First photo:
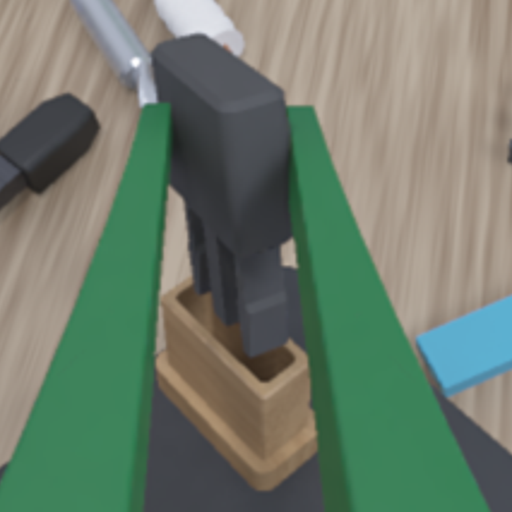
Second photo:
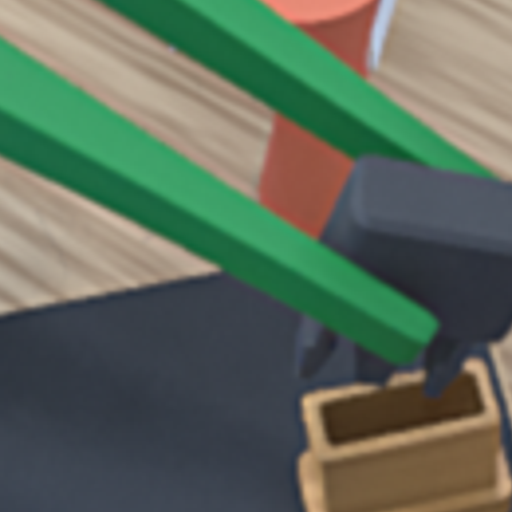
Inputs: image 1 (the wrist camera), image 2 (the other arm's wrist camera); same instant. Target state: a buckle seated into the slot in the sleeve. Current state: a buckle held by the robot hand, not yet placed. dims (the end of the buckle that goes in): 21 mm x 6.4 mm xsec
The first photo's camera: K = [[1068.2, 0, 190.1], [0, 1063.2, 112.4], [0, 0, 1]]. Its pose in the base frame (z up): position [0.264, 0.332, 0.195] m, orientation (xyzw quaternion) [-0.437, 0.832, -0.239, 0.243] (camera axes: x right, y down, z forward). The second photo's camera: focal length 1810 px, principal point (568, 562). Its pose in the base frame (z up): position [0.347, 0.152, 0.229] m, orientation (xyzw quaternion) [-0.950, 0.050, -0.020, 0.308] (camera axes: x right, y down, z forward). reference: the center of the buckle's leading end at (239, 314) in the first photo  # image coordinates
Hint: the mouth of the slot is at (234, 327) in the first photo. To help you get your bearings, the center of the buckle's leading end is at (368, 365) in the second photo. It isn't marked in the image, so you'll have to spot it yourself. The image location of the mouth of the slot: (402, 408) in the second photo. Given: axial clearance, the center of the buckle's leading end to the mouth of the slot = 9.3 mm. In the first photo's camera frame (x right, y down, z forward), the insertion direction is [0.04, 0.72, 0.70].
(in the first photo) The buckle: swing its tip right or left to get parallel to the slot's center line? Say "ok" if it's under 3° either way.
Left
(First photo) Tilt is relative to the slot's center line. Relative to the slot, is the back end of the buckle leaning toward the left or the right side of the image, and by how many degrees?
Toward the left side, 4 degrees
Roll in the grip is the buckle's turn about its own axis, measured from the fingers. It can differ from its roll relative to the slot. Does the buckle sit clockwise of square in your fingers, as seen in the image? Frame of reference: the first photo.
No
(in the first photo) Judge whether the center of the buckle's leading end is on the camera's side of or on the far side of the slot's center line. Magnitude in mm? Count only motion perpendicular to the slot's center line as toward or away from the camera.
Camera's side, 4.1 mm
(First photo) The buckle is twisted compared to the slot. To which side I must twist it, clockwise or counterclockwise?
Counterclockwise
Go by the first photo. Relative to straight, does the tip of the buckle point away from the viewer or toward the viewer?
toward
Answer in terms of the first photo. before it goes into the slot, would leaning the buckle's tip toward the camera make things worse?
yes
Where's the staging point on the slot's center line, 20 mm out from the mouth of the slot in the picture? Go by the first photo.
(231, 247)
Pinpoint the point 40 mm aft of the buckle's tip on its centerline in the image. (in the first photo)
(213, 71)
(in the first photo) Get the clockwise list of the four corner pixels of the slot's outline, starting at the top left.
(172, 297), (206, 273), (299, 359), (264, 386)
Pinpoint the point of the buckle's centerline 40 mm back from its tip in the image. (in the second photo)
(462, 209)
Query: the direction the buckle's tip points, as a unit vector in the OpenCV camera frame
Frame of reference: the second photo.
[-0.35, 0.34, 0.87]
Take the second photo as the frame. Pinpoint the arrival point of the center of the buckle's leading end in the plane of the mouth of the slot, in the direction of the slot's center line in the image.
(371, 401)
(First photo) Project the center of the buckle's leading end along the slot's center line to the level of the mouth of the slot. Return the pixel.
(240, 349)
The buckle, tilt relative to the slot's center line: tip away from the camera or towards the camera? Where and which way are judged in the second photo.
Away
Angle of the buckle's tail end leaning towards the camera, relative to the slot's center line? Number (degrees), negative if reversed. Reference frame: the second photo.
5
